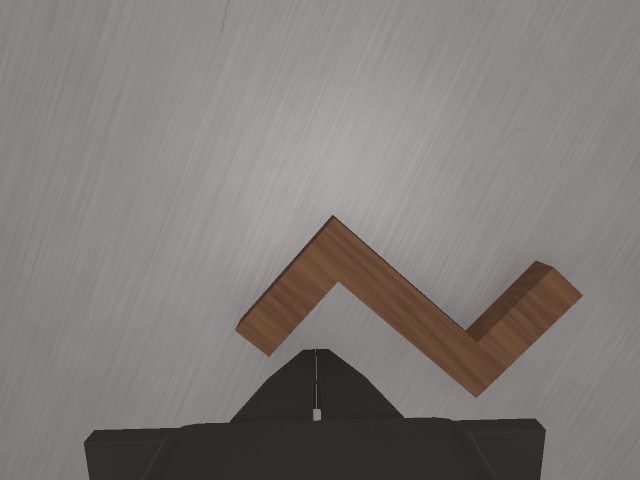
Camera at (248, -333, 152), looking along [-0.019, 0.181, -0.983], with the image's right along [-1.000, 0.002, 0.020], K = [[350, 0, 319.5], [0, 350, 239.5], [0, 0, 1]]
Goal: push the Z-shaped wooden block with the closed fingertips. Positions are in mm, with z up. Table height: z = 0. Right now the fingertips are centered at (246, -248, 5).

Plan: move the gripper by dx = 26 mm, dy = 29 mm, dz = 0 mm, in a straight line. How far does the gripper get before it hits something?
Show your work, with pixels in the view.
Path of the gripper's tip: (316, 366) to (261, 424)
Height above the table: 5 mm to 5 mm
Nothing is in the way.
Answer: All the way
